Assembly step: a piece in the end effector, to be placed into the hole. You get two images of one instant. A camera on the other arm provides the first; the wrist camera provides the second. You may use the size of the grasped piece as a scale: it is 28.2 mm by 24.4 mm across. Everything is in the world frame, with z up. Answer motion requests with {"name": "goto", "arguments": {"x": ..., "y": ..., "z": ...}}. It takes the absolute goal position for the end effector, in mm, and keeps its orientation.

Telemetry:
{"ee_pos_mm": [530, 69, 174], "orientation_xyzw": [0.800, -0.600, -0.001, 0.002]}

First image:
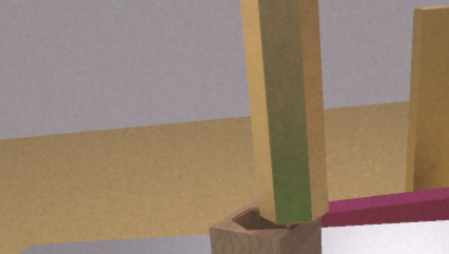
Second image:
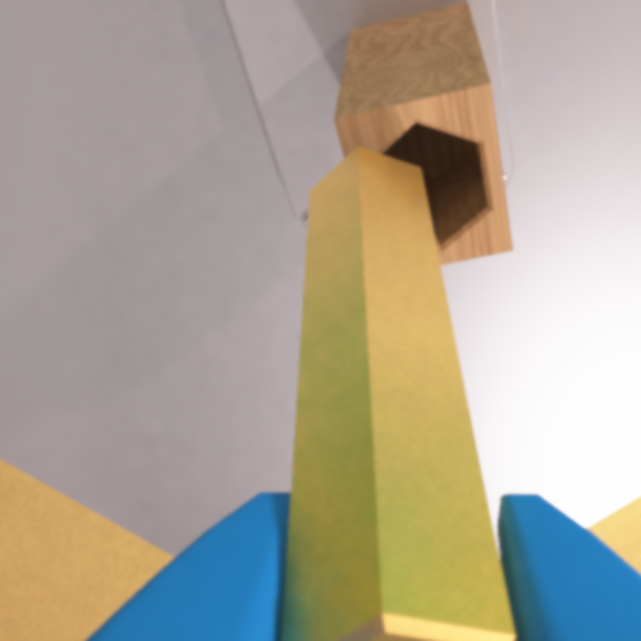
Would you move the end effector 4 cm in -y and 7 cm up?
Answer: {"name": "goto", "arguments": {"x": 530, "y": 29, "z": 244}}
